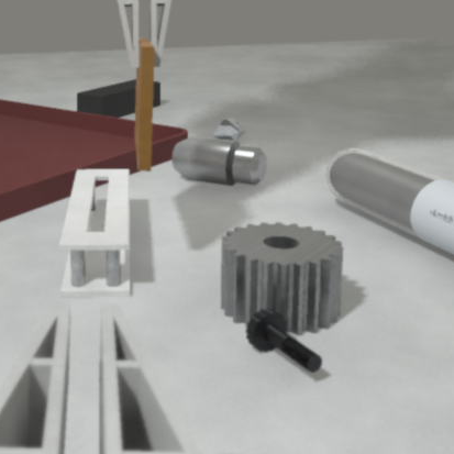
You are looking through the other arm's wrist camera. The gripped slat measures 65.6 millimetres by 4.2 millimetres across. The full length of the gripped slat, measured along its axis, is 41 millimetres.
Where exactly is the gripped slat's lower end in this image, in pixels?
x=141, y=152
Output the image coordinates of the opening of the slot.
x=99, y=200
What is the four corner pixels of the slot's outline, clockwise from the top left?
x=95, y=175, x=109, y=175, x=104, y=231, x=87, y=231
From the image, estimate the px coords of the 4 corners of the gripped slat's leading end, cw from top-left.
x=134, y=138, x=144, y=138, x=150, y=171, x=138, y=171
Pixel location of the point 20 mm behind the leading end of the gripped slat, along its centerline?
x=143, y=99
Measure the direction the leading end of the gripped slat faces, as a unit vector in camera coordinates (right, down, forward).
[-0.02, 0.99, 0.16]
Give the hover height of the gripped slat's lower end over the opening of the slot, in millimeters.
18.6
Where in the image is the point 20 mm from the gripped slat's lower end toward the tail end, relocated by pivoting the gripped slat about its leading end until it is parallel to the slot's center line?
x=141, y=100
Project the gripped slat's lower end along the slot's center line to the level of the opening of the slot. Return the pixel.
x=142, y=200
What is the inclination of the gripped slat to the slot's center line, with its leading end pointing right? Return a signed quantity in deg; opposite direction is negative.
-2
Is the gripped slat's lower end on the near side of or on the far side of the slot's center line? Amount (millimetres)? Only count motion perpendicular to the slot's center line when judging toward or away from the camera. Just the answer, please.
0.7 mm to the near side
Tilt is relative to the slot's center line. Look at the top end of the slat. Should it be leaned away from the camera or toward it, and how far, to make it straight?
Toward the camera, 4 degrees
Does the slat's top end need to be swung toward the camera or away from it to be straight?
The top end needs to be swung toward the camera.
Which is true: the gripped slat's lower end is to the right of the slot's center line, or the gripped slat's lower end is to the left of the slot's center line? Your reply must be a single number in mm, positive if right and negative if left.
16.4
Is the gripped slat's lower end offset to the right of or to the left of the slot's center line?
right
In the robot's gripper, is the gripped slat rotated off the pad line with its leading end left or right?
left
